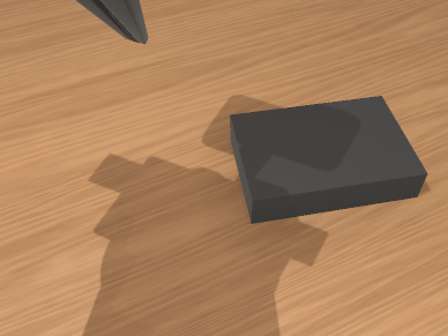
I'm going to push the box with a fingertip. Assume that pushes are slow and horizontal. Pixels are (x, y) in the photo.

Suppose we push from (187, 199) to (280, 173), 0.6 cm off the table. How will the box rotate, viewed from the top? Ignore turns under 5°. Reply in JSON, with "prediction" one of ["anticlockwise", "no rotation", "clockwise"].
{"prediction": "no rotation"}
